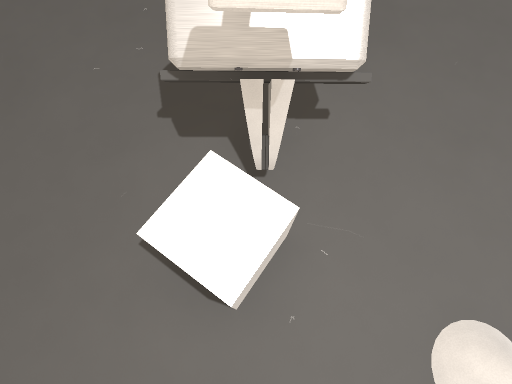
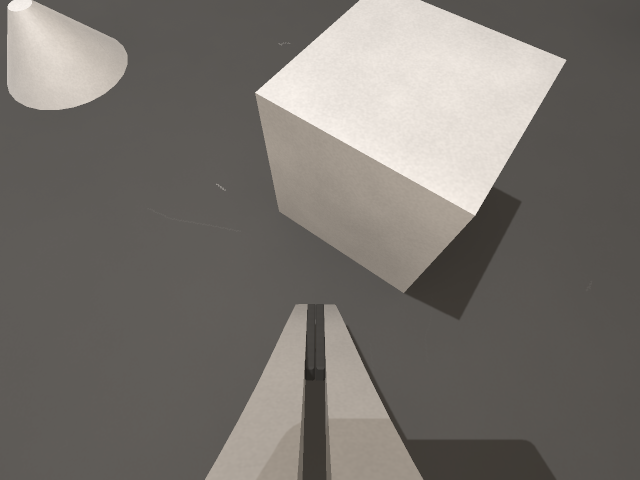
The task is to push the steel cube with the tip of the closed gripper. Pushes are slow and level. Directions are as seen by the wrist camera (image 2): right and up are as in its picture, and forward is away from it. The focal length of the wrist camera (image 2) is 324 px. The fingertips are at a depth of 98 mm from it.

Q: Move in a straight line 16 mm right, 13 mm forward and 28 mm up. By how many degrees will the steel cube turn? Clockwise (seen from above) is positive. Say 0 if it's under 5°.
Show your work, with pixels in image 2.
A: The push goes from (315, 309) to (362, 220).
In image 2, it goes mostly up.
The center of mass is at (392, 151). Projected to the push's height, it's at (384, 175).
The push's line passes through the center of mass.
Pushing up, through the center of mass, slides it with almost no turn.
Answer: 0
